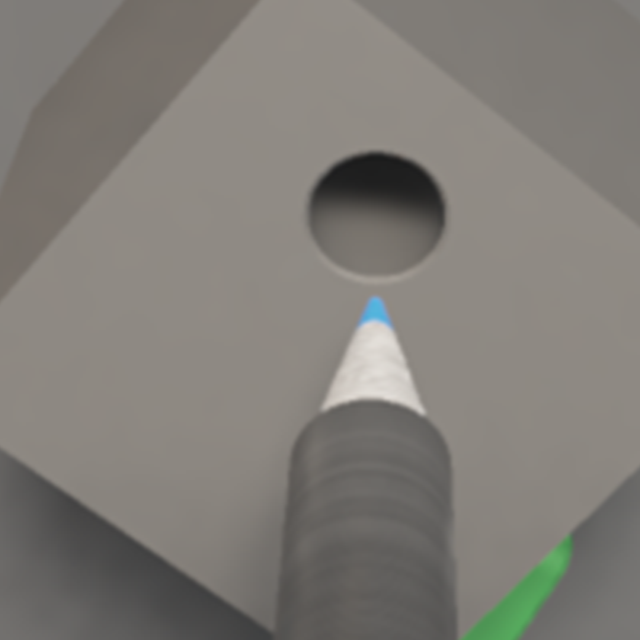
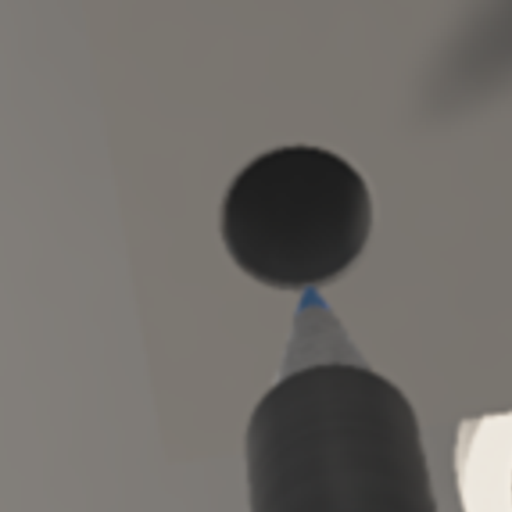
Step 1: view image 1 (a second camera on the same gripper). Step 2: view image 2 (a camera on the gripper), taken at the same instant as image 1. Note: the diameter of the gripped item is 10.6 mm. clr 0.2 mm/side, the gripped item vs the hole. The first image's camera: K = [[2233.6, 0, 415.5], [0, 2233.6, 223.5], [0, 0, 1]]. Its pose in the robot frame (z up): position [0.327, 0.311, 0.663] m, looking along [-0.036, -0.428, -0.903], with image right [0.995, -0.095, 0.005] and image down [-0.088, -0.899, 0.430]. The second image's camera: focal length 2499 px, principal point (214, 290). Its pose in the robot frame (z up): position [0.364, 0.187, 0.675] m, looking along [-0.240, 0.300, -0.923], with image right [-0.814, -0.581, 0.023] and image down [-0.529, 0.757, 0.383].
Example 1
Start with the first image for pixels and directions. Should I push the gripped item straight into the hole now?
Yes. It's lined up and straight, so slide it straight in.
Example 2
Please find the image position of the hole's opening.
(376, 218)
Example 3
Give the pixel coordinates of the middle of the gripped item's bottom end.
(375, 304)
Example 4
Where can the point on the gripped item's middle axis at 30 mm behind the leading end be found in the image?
(369, 525)
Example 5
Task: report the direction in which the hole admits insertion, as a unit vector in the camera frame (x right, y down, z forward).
[-0.01, -0.43, 0.90]
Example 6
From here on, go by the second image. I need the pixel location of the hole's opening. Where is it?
(299, 217)
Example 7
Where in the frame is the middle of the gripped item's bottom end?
(310, 293)
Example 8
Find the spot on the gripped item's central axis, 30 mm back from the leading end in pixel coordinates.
(340, 495)
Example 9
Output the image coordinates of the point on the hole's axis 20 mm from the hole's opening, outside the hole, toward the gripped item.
(315, 323)
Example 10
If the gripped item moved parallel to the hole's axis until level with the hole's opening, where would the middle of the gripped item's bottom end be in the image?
(298, 216)
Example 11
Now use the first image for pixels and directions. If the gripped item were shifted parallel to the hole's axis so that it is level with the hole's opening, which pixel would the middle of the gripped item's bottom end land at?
(377, 218)
